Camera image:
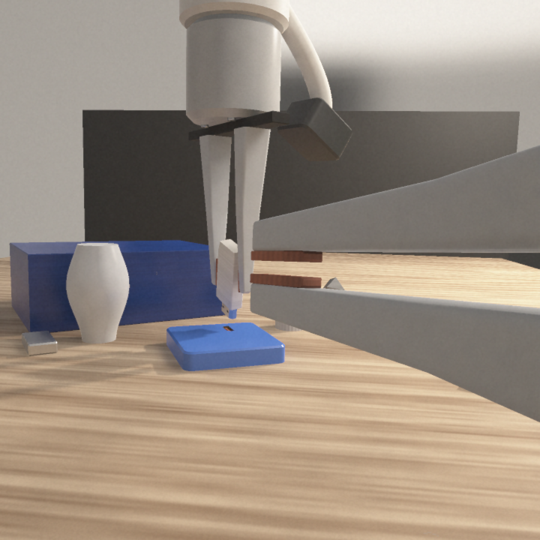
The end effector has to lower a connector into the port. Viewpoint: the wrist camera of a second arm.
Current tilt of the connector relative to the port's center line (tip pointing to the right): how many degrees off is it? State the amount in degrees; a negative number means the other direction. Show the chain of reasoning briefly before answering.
Tip at [228, 313]
30 mm back along its center line: [230, 273]
If it were straight, that would be at [228, 268]
The difference has a component of 1.8 px to the right
At about 1.58 px/mm, that's 1.8 / 1.58 = 1.1 mm
Its rear end leans asin(1.1 / 30) = 2° that way, so its tip points to the left
Final answer: -2
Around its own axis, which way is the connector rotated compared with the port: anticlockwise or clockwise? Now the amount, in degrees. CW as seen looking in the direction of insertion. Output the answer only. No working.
Anticlockwise, 13 deg
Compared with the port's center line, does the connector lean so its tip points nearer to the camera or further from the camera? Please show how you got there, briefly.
If it were straight, the connector would be seen about 78° from end-on
It's seen about 58° from end-on
Its rear end leans 78 - 58 = 20° nearer to the camera, so its tip points further from the camera
Final answer: Further
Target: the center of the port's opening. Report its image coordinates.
[227, 328]
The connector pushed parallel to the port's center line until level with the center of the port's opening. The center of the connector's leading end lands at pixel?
[227, 328]
